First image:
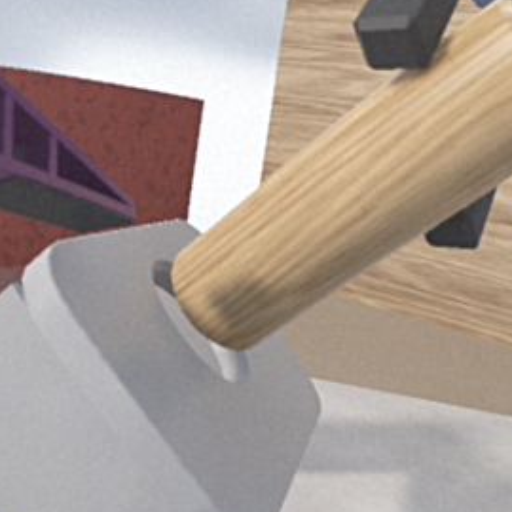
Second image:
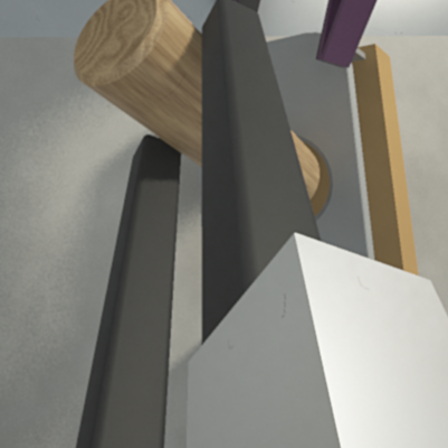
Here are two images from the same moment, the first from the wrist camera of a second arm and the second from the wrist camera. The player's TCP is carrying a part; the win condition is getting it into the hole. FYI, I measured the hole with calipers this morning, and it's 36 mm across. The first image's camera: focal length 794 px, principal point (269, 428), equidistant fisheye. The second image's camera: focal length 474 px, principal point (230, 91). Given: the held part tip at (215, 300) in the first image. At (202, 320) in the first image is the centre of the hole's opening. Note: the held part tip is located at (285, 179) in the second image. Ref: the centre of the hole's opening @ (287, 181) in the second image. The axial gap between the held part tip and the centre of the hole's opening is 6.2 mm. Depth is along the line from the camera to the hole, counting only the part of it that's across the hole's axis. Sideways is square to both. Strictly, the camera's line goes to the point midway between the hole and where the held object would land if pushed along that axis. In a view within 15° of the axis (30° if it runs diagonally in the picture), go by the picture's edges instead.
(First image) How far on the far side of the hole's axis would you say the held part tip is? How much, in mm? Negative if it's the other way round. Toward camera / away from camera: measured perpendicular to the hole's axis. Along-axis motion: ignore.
-1

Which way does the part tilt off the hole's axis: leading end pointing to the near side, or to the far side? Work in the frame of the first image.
far side

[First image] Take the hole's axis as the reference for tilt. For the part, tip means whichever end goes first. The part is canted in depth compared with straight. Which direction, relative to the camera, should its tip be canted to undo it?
Toward the camera
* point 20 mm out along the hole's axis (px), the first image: (262, 276)
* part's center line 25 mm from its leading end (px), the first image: (280, 251)
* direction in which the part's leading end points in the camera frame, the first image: [-0.67, 0.38, 0.64]
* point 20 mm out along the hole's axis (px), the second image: (266, 182)
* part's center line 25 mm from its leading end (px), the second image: (257, 155)
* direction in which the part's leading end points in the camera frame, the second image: [0.50, 0.50, 0.71]
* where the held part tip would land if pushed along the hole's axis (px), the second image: (291, 179)
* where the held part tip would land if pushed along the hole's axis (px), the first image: (197, 314)
